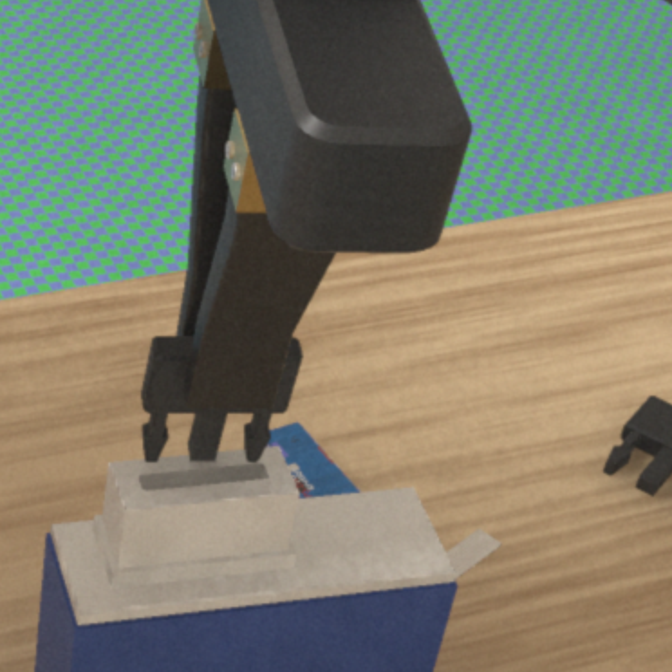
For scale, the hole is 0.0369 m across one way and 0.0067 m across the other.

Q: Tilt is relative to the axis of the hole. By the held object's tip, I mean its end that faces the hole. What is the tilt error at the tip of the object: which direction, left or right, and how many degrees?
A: Left, 4°
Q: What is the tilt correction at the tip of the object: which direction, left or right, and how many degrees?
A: Right, 4°
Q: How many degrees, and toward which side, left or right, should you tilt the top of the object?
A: 4 degrees, left
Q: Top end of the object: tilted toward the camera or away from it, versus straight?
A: Toward
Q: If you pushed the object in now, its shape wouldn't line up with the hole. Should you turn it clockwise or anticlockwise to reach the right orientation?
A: Turn it anticlockwise.
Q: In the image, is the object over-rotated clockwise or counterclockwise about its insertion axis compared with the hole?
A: clockwise
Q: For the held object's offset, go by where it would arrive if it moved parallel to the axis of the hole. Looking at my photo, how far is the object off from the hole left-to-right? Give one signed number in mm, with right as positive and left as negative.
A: -1.8 mm
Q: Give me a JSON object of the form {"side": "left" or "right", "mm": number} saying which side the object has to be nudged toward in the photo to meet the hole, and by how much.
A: {"side": "right", "mm": 1.8}
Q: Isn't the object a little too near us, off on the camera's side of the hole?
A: No
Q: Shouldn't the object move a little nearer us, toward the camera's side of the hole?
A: Yes
